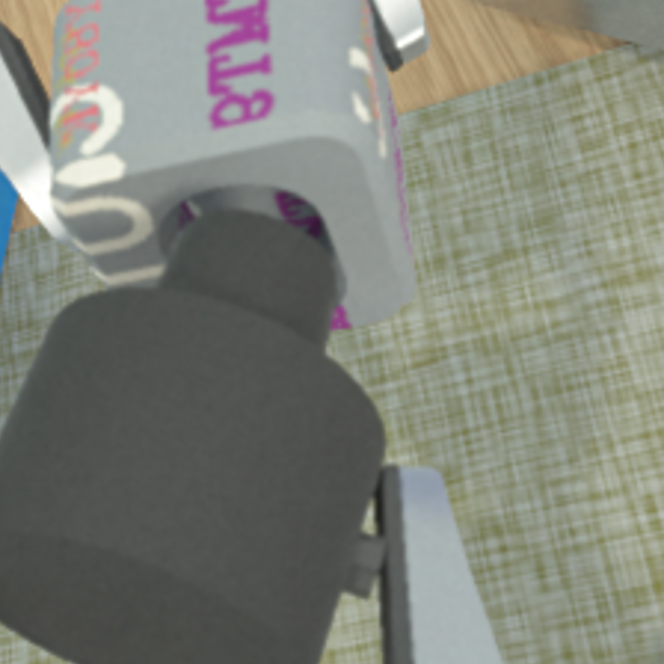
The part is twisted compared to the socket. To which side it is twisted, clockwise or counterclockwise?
Clockwise
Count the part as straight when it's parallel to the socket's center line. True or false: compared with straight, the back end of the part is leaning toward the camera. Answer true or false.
true
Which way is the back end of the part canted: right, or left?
It's canted left.
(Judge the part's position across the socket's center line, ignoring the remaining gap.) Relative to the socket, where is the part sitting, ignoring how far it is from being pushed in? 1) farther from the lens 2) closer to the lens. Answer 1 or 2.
2
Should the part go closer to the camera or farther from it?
Farther
